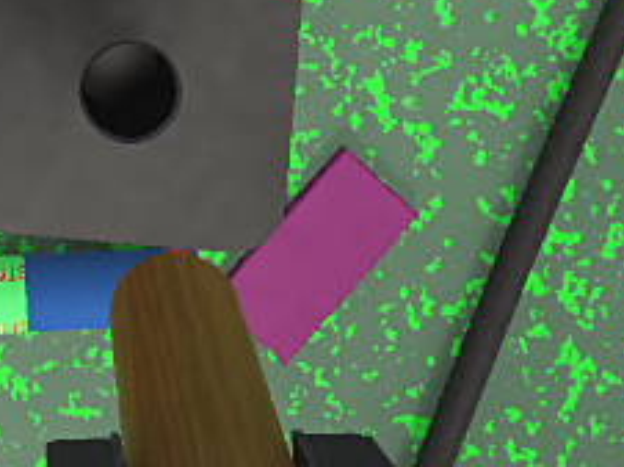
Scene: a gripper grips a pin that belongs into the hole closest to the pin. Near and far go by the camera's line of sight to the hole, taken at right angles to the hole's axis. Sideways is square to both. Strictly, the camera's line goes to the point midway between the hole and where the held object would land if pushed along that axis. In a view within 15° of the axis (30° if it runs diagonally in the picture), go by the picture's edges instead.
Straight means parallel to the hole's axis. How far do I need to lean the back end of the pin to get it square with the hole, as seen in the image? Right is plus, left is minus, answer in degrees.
5°
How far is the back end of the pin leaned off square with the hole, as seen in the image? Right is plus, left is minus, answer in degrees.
-5°
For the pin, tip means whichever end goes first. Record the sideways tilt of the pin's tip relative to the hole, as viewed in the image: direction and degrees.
Right, 5°
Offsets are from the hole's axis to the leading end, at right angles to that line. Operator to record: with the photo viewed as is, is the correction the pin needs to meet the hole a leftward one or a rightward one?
Rightward
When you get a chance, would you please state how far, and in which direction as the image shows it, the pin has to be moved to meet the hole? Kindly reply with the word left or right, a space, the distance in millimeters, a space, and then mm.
right 6 mm
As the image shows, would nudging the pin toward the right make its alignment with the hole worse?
No
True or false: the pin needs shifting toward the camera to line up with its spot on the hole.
True
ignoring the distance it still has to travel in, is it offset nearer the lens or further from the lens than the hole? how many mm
further from the lens, 9 mm
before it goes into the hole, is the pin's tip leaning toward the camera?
yes
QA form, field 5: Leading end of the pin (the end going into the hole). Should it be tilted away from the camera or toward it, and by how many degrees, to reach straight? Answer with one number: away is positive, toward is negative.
4°
